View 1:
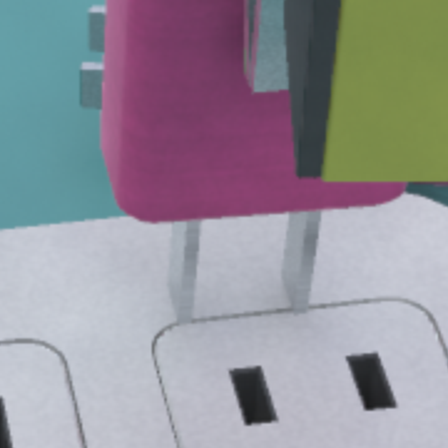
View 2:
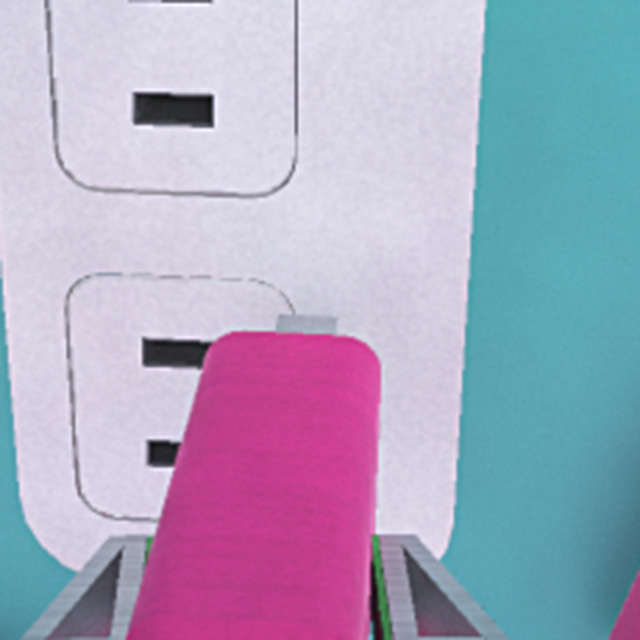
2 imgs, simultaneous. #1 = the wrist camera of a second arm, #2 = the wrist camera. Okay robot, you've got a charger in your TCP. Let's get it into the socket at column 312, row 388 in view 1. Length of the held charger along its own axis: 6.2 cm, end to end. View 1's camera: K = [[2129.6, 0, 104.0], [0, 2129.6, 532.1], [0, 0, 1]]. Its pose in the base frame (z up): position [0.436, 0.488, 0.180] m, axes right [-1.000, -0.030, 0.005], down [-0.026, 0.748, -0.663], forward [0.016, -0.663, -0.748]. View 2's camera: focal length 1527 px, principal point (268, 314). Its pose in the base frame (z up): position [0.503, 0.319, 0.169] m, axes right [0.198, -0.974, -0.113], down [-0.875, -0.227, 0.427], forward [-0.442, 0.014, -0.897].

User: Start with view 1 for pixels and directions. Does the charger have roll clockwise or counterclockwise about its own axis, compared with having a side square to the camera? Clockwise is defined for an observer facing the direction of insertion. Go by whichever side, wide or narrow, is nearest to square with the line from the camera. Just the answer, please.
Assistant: Counterclockwise

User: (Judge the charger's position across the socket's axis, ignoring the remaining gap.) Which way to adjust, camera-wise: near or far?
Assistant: Near.

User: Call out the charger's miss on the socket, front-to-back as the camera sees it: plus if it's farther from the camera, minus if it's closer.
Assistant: +11.9 mm

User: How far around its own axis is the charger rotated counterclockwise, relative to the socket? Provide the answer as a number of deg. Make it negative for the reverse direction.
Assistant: 0

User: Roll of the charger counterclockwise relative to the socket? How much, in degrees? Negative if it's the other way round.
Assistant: 0

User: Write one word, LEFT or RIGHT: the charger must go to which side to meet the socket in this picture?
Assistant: RIGHT

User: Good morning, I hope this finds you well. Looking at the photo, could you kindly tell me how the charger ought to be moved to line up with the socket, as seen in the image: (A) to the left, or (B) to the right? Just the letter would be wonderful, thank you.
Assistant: B
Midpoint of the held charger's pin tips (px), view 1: (236, 301)
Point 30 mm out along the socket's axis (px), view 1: (337, 160)
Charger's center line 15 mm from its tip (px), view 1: (248, 192)
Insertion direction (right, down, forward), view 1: [-0.01, 0.66, 0.75]
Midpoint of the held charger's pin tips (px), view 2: (307, 372)
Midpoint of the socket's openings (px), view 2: (181, 405)
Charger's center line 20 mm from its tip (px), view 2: (291, 474)
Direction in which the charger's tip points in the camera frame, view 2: [0.10, -0.46, 0.88]
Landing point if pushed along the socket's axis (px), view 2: (307, 370)
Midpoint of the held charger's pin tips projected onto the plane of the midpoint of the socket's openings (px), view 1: (236, 304)

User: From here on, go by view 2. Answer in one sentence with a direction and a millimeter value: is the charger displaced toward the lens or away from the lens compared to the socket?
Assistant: It is displaced 8.3 mm toward the lens.

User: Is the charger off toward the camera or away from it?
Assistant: toward
